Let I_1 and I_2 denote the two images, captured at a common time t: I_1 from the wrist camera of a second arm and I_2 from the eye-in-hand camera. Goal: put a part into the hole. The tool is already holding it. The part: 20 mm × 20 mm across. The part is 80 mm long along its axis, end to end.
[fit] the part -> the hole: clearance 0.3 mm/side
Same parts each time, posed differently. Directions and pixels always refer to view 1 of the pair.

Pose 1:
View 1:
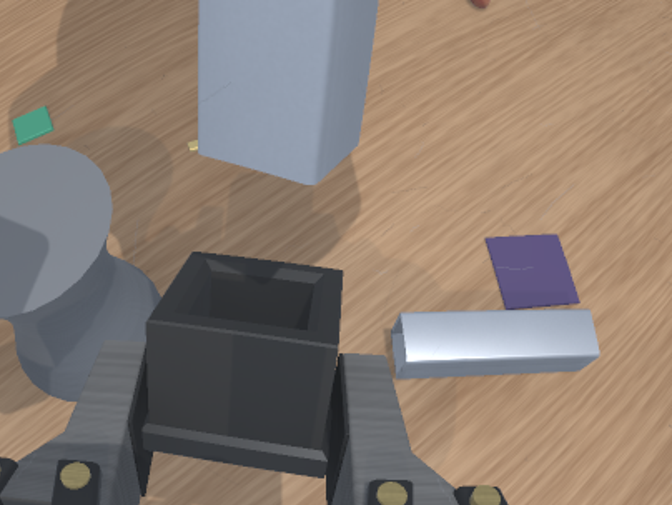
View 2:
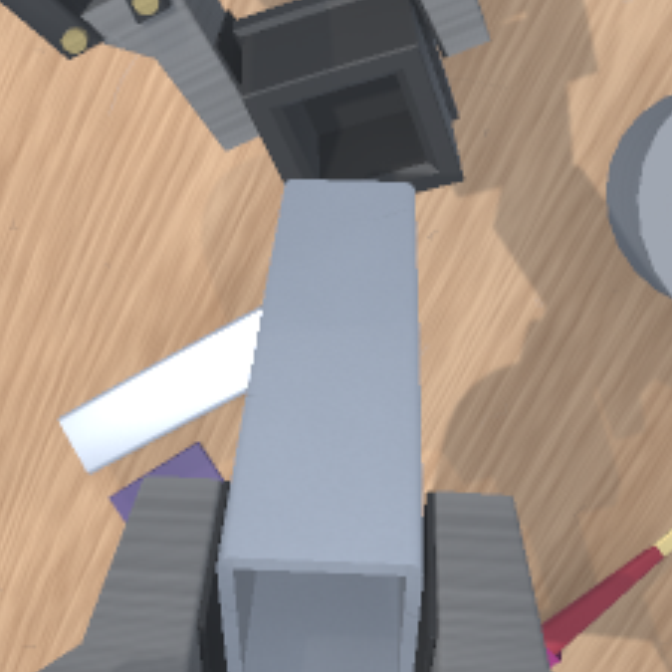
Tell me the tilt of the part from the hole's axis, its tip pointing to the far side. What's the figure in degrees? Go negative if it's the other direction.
12

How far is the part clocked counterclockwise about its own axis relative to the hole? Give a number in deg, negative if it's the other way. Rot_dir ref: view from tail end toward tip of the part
-19

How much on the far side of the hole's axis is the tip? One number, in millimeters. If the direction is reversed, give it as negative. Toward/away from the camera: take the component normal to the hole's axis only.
-2

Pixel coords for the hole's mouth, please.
[255, 291]

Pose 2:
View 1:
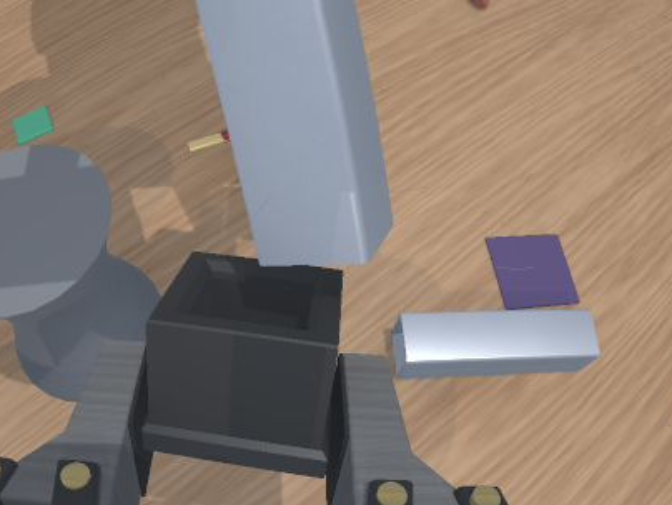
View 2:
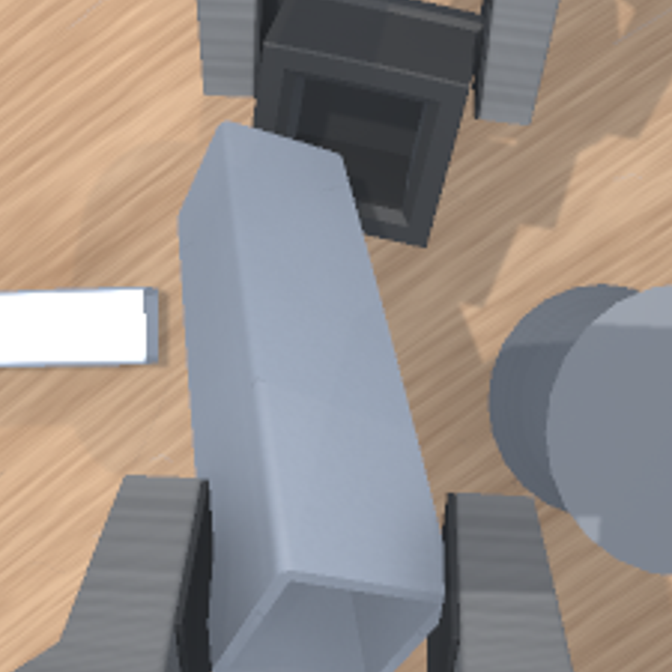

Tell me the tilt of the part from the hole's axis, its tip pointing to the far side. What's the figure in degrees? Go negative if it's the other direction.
-1

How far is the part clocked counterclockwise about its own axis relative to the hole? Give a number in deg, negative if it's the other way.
-16

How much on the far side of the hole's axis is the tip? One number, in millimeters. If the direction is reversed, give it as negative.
4

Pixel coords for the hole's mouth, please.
[255, 291]

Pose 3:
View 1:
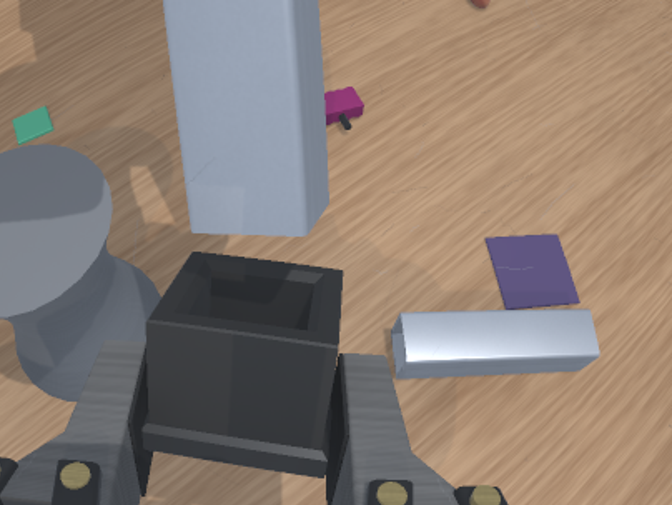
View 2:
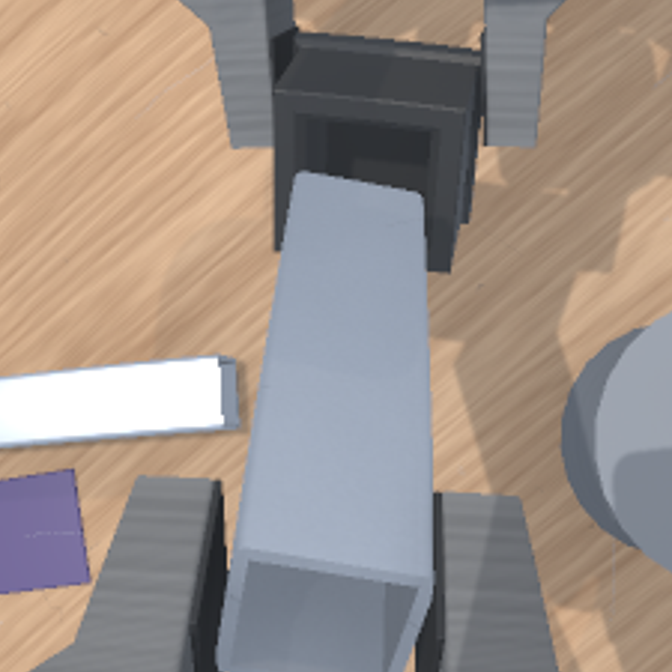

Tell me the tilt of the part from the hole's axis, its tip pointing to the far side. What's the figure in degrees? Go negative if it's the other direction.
-1

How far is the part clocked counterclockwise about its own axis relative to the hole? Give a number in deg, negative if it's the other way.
-9

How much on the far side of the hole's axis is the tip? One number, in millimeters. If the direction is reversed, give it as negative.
3

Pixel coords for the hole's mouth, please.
[255, 291]

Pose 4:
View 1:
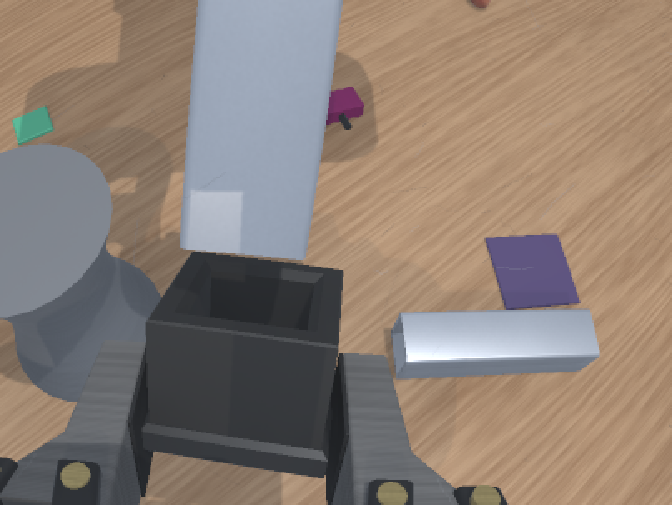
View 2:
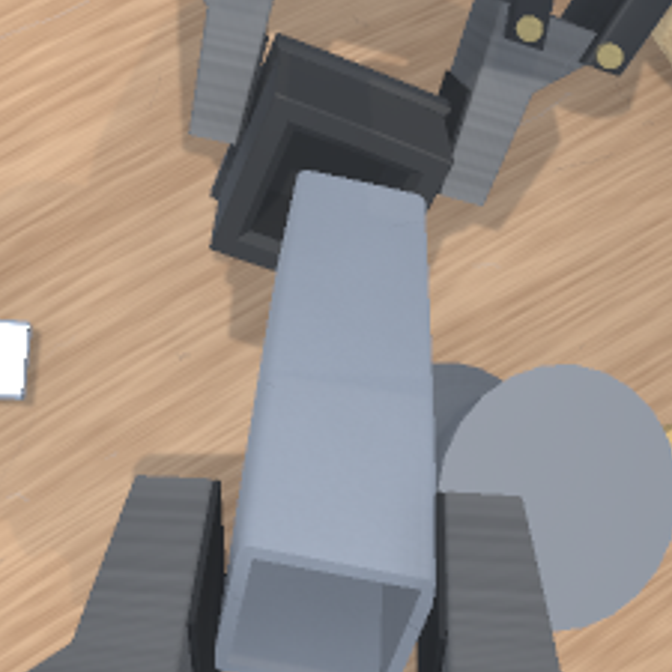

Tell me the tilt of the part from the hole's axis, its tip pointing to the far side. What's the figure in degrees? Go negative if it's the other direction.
-1

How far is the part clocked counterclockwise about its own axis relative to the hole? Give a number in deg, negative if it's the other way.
11

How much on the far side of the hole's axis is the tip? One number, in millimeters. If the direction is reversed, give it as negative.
-1

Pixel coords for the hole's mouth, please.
[255, 291]

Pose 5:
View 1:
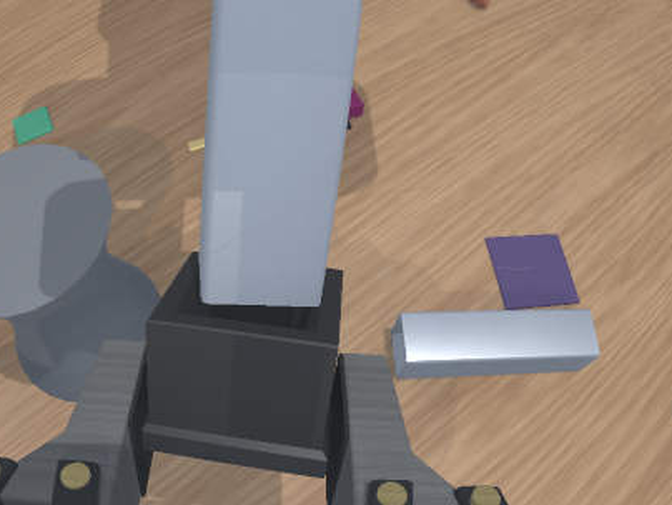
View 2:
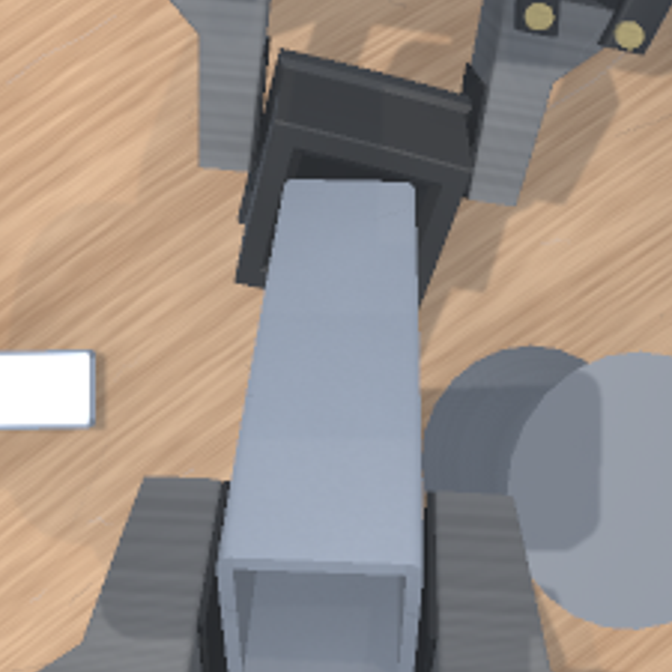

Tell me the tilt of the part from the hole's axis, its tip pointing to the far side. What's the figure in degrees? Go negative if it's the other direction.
2

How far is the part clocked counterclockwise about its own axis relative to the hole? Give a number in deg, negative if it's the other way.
15

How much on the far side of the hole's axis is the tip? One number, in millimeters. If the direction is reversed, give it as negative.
0

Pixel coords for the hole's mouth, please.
[255, 291]

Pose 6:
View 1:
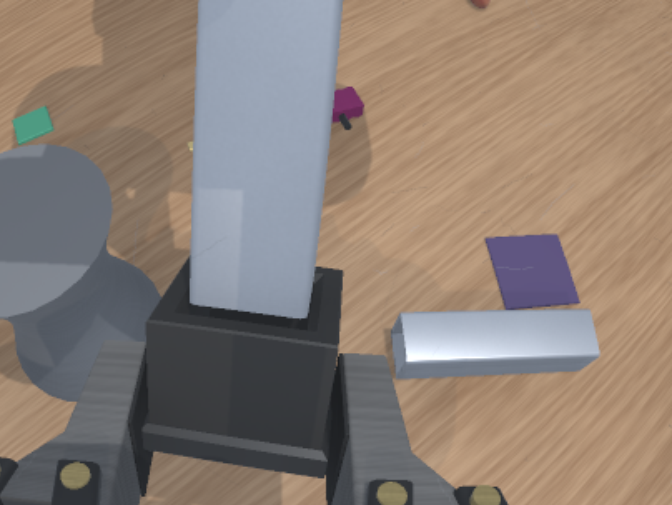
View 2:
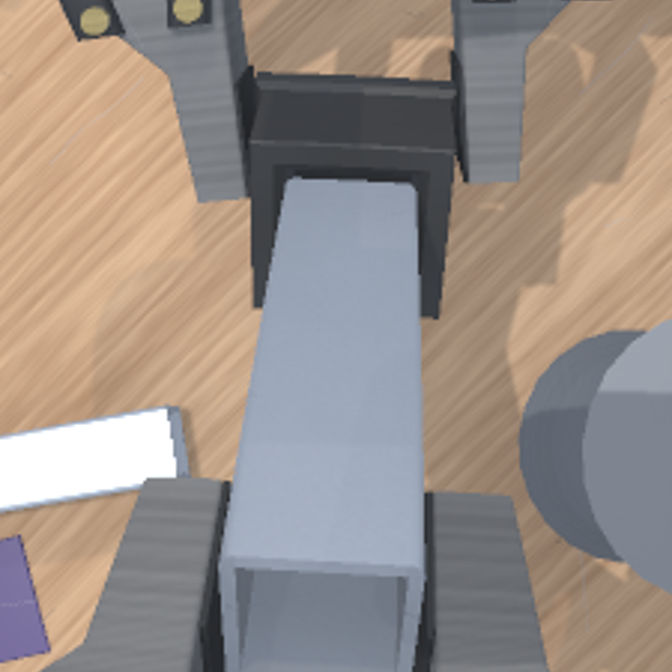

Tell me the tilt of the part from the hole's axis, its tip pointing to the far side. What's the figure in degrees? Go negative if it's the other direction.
0

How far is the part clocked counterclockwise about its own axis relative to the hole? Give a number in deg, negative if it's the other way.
0

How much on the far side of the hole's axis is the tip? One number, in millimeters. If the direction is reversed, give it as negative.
0

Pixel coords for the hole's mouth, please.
[255, 291]
